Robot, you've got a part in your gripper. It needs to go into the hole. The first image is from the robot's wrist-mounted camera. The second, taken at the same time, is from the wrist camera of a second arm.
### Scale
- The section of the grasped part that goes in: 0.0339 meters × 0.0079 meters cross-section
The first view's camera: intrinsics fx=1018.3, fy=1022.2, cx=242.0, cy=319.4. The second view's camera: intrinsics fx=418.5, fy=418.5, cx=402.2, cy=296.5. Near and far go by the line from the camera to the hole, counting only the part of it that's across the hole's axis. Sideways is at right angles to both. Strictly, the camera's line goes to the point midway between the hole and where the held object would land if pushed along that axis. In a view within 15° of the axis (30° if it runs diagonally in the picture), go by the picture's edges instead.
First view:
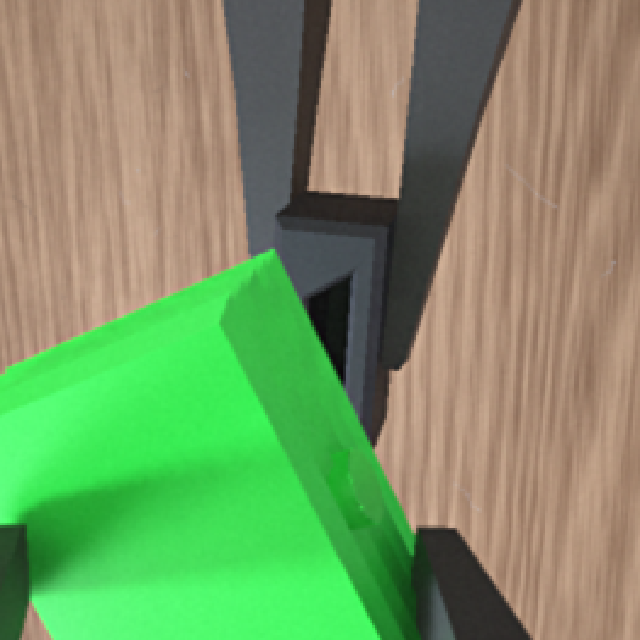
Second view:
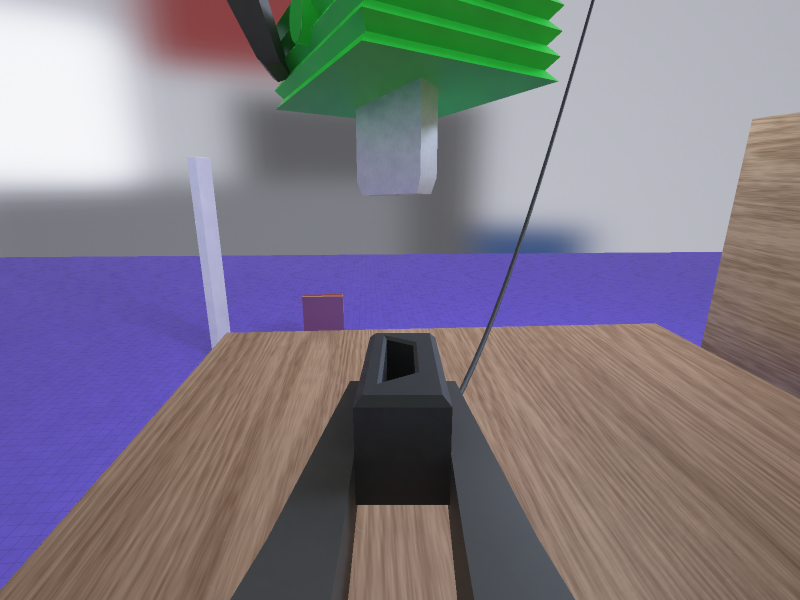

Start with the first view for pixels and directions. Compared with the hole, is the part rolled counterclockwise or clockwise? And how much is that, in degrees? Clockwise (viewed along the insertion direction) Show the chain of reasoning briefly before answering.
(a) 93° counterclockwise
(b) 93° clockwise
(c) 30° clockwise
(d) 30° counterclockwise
Across its leading end, its midline runs from (230, 351) to (306, 501)
Matched to the hole, that would run from (272, 346) to (265, 504)
So it's rolled about 30° counterclockwise
Answer: d
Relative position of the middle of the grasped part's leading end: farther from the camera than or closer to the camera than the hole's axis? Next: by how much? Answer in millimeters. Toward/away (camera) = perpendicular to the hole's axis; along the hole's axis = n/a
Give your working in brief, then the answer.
The first view: leading end at (269, 427), hole at (324, 356)
The second view: leading end at (398, 194), hole at (399, 355)
Let g be the gap along the axis, d the offset away from the first view's camera, and s the offset to the right in the first view
s ≈ -1.9 mm
In the first view it looks 14.4 mm out along the axis: 0.41 g + 0.91 d + 0.01 s = 14.4
In the second view it looks 40.7 mm out along the axis: 0.94 g + 0.31 d + 0.16 s = 40.7
Solving: g = 45.1 mm, d = -4.5 mm
Answer: Closer, 4.5 mm
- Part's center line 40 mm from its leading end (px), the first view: (185, 558)
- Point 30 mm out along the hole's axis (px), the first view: (289, 416)
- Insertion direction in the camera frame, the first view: [0.28, -0.32, 0.91]
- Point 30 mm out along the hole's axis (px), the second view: (399, 252)
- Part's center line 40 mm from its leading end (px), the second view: (398, 19)
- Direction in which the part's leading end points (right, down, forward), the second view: [0.00, 0.98, 0.22]
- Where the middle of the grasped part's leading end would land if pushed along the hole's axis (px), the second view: (398, 361)
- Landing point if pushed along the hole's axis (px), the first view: (327, 334)
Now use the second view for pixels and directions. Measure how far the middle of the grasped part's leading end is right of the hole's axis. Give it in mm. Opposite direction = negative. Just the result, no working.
-0.2
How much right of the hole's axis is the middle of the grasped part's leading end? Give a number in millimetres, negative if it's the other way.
-0.2
